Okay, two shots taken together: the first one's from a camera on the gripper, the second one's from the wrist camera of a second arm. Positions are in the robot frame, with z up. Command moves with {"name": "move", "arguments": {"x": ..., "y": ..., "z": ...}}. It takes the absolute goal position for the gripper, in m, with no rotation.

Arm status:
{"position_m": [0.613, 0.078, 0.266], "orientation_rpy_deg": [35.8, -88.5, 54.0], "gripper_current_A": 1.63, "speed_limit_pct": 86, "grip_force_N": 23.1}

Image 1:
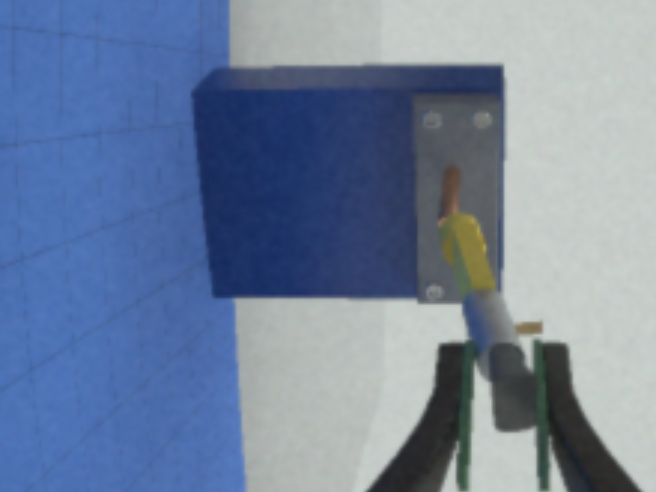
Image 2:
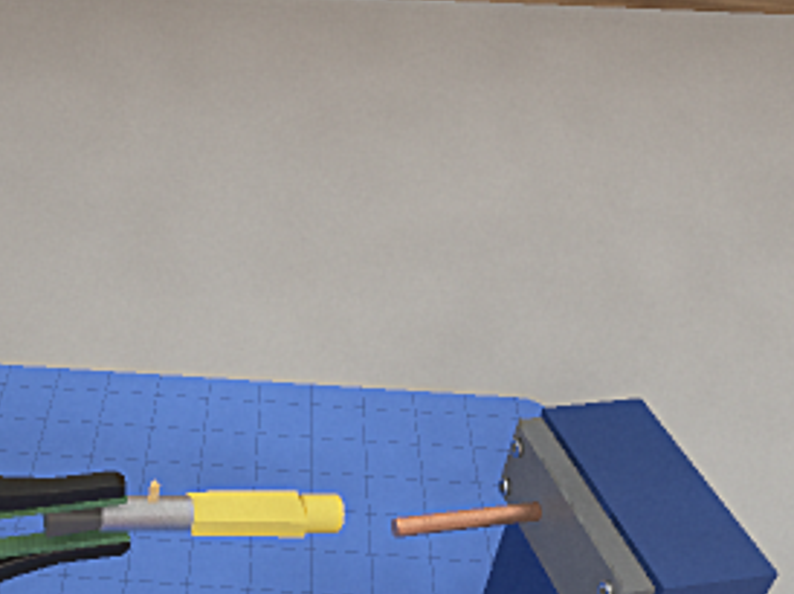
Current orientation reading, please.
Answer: [35.8, -88.5, 54.0]

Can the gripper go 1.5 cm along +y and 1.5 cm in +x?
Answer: {"name": "move", "arguments": {"x": 0.628, "y": 0.093, "z": 0.266}}
